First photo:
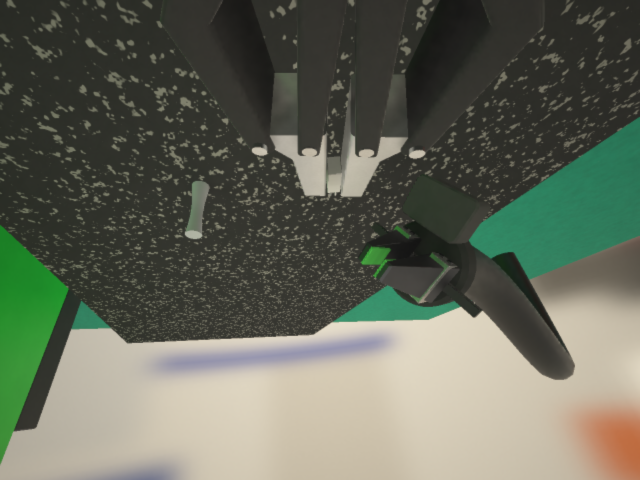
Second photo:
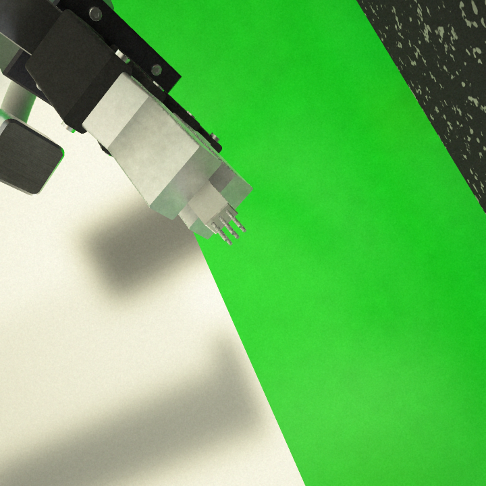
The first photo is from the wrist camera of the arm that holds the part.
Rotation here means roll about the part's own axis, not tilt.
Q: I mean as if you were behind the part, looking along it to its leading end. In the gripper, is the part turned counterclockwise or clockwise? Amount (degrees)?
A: 7.5 degrees counterclockwise
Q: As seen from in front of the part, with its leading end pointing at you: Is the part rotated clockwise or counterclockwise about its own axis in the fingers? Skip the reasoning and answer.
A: clockwise
